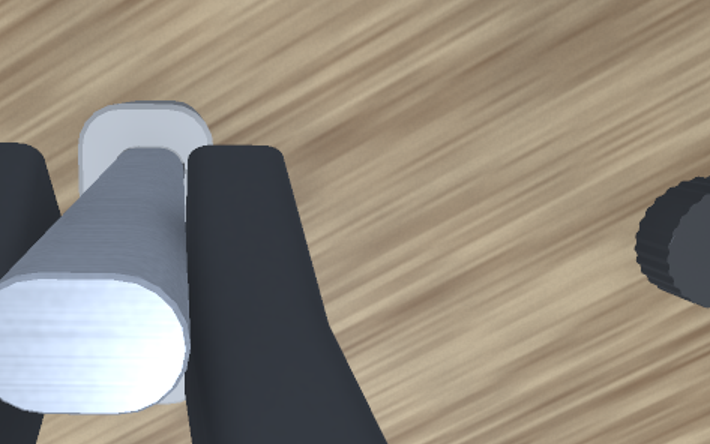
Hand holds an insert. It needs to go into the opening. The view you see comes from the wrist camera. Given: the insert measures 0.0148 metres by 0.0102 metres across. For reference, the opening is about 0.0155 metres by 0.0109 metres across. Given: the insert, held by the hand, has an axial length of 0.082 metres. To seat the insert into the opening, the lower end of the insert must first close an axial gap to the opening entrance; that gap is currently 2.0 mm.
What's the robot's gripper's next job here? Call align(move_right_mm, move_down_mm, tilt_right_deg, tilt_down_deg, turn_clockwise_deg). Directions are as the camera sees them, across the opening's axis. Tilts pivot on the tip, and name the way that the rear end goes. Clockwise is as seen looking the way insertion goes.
align(0.0, 0.2, 0, 0, 0)
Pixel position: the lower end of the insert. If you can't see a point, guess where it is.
[148, 171]
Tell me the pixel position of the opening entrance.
[149, 171]
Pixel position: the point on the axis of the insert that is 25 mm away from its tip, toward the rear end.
[140, 192]
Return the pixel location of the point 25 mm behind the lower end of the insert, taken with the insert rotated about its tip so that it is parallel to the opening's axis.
[139, 192]
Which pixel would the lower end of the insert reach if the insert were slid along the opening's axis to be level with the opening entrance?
[149, 170]
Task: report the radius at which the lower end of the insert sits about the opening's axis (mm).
0.2
